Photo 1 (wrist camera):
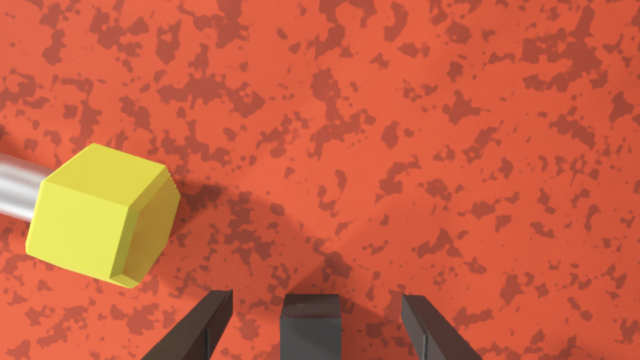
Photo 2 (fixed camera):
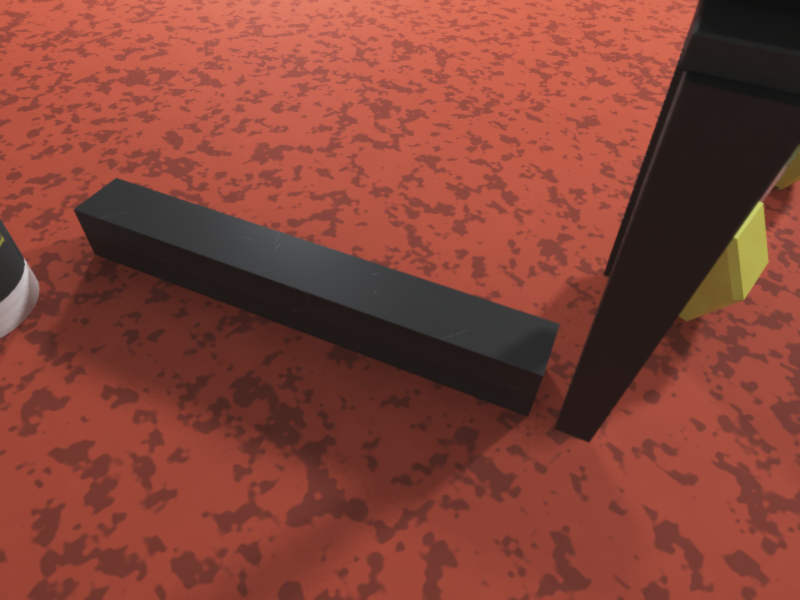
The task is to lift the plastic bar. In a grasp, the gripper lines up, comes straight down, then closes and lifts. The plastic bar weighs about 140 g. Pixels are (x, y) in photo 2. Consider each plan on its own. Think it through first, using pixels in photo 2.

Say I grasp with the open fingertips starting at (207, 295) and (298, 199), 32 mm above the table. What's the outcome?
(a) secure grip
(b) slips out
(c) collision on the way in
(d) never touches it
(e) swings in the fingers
Way in: clear.
Between the pads: nothing. They close 4 mm short of it.
Answer: d

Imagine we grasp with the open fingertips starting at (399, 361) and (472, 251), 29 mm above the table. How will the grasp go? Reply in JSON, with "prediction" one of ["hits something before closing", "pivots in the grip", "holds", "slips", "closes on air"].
Way in: clear.
Between the pads: nothing. They close 2 mm short of it.
Answer: {"prediction": "closes on air"}

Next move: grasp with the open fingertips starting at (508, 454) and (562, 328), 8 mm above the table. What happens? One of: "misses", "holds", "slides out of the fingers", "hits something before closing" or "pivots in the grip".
Way in: clear.
The fingers overlap it by 19 mm from their tips.
Width at the pads: 26 mm
Once gripped, the pads press on it head-on.
Weight: about 140 g
Center of mass: (301, 285), 106 mm horizontally from the middle of where it's gripped
The pads can hold that.
Answer: holds

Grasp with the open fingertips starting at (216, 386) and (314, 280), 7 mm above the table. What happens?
Way in: a finger hits the plastic bar at (320, 251).
Answer: A finger hits the plastic bar on the way in.
